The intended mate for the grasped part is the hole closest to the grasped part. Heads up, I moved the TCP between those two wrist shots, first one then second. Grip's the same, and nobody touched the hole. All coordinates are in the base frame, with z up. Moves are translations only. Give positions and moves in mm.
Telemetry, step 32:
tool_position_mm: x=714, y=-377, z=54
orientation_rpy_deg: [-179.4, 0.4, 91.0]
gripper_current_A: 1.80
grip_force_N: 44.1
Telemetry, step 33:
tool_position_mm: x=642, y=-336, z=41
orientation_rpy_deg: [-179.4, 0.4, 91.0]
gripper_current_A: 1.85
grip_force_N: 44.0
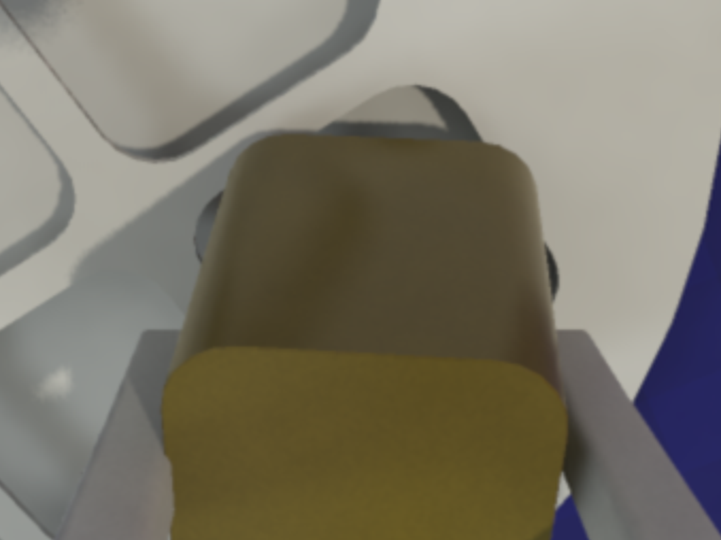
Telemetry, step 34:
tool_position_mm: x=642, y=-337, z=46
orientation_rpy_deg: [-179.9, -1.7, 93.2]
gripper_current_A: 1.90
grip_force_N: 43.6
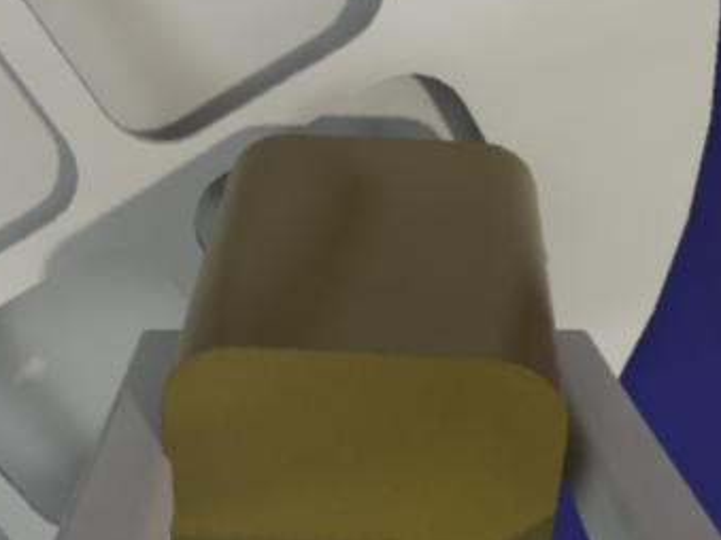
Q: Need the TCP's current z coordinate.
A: 46

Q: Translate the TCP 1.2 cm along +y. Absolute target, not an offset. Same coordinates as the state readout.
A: x=642, y=-325, z=46
